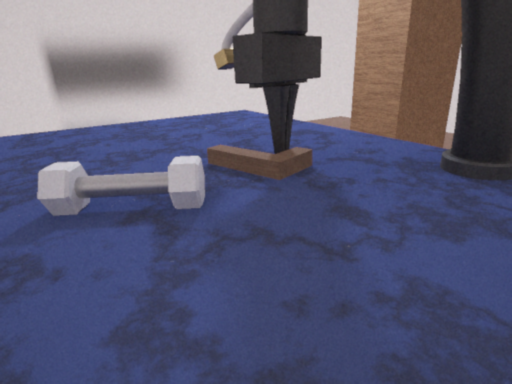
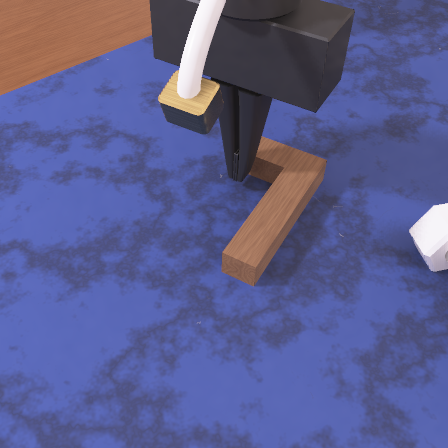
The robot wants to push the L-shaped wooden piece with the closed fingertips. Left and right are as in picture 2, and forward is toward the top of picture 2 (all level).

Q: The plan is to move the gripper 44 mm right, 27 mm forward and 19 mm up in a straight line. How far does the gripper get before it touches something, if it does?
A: About 9 mm
